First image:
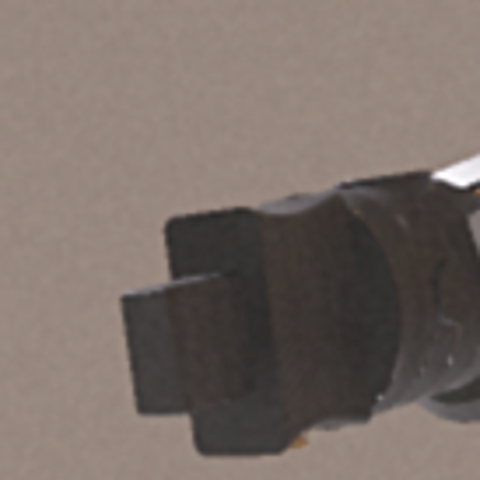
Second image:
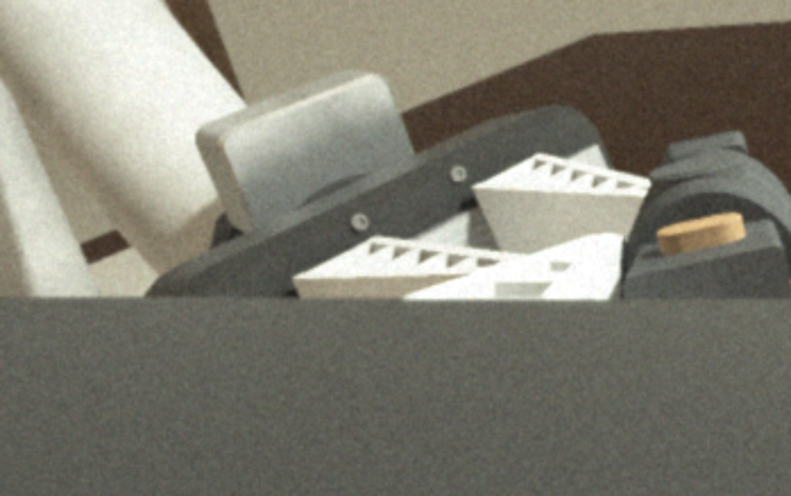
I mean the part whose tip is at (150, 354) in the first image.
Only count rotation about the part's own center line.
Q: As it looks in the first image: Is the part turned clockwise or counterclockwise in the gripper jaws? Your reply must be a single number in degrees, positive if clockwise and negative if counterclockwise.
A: 12.8
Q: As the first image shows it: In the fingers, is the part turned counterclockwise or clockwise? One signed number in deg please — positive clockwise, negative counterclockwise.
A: 12.8
